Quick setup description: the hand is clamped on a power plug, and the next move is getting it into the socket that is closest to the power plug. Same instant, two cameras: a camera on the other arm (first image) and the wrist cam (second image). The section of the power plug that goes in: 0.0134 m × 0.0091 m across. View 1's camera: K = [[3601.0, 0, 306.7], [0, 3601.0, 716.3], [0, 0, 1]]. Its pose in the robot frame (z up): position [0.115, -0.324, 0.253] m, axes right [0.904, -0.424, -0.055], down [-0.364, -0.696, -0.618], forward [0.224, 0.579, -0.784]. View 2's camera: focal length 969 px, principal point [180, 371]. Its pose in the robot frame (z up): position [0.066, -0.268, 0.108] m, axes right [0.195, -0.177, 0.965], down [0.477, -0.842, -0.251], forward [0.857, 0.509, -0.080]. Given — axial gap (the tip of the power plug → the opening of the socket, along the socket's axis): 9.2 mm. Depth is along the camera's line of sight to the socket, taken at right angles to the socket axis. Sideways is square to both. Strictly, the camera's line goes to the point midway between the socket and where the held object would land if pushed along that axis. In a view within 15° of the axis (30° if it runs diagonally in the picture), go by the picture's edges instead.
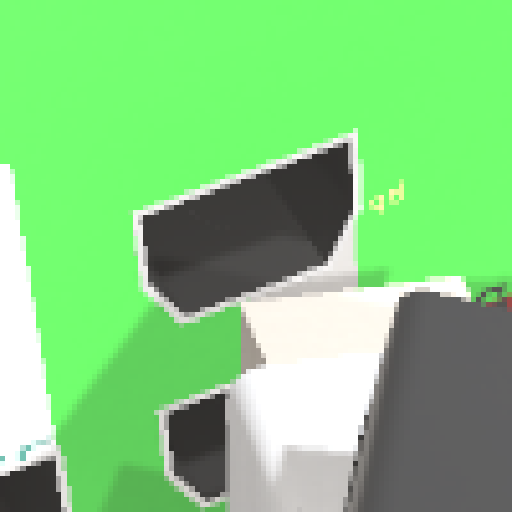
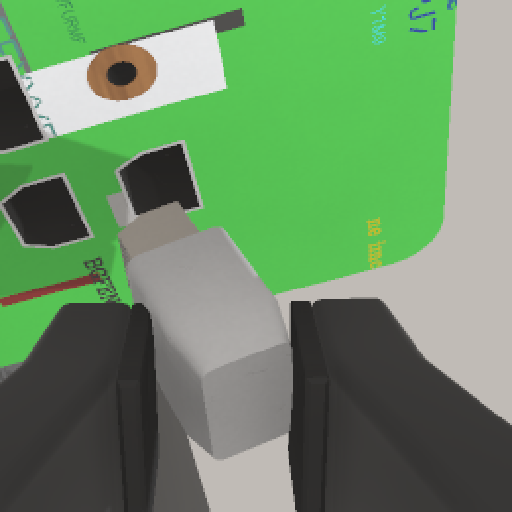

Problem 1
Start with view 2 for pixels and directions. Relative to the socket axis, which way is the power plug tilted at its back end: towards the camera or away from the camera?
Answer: Towards
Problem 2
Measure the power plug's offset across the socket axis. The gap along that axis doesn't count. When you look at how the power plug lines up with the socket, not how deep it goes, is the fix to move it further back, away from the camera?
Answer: No
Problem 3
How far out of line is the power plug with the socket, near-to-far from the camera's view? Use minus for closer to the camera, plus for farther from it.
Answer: +2.3 mm
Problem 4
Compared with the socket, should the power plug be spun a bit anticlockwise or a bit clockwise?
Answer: anticlockwise
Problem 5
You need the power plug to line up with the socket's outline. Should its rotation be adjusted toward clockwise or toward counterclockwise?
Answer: It should be adjusted toward counterclockwise.
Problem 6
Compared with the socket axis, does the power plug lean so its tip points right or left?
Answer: Left
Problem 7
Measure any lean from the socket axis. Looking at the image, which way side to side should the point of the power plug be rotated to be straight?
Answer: Right
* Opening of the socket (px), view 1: [251, 235]
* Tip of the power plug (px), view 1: [349, 354]
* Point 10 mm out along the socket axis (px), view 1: [321, 339]
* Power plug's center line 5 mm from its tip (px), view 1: [369, 395]
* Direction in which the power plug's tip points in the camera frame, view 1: [-0.23, -0.57, 0.79]
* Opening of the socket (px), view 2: [159, 184]
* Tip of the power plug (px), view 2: [152, 248]
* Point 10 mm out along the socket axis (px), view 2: [171, 239]
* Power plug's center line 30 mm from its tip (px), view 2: [243, 392]
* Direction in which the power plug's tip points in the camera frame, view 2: [-0.38, -0.65, 0.65]
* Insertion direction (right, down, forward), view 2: [-0.18, -0.84, 0.51]
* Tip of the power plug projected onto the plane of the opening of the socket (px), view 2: [142, 199]
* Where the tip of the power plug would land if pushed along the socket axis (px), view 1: [284, 258]
